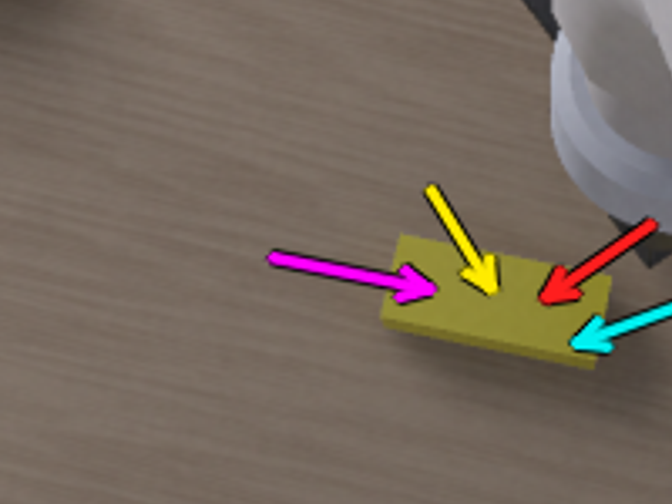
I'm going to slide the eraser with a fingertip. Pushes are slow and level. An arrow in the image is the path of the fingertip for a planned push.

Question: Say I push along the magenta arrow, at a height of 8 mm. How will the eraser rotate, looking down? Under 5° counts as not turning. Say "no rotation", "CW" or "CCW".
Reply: no rotation

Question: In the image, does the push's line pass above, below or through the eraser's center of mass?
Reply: Through it

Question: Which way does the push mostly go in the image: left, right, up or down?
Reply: right

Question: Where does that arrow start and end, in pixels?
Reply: From (273, 257) to (428, 289)
